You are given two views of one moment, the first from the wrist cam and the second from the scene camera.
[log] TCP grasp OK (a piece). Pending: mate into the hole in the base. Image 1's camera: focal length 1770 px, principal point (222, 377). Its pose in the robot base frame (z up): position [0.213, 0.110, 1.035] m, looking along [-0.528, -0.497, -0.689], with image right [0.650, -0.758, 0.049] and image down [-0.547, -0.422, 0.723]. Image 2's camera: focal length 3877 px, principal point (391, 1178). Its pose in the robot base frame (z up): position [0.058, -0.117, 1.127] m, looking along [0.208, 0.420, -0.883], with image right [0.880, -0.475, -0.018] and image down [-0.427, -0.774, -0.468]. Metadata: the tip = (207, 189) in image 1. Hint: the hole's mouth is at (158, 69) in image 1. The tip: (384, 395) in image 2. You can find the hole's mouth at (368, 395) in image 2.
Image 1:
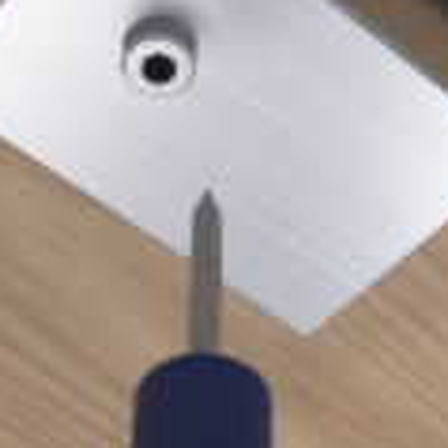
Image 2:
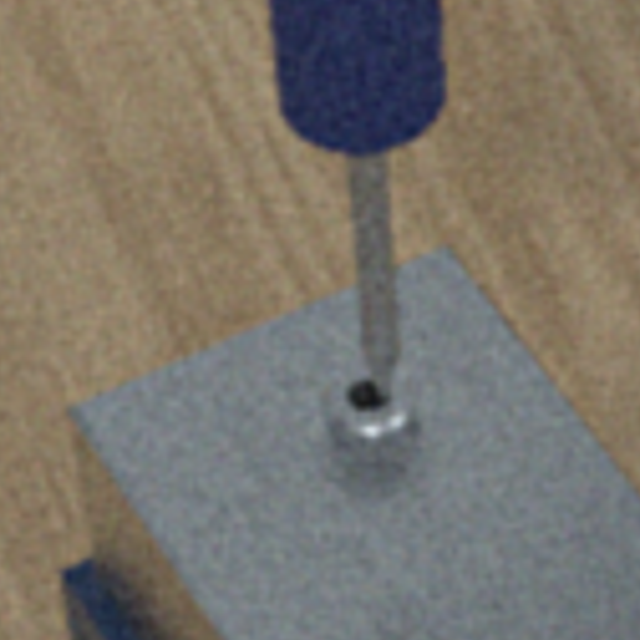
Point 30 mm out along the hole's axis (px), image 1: (144, 284)
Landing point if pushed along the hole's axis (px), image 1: (209, 133)
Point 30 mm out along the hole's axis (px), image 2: (341, 79)
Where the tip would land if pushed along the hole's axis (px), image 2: (391, 479)
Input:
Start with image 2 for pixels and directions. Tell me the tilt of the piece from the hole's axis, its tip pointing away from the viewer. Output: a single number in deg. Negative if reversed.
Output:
0
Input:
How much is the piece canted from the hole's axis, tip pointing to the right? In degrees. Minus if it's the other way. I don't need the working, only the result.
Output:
0
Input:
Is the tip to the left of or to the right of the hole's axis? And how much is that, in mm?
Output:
1.1 mm right
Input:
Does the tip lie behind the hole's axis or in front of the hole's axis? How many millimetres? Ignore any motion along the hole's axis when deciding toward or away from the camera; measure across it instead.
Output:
8.3 mm in front
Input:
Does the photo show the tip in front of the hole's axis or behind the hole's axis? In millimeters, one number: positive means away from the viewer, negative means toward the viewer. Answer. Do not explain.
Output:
-8.3
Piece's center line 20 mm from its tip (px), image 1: (204, 339)
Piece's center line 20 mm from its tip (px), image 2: (368, 182)
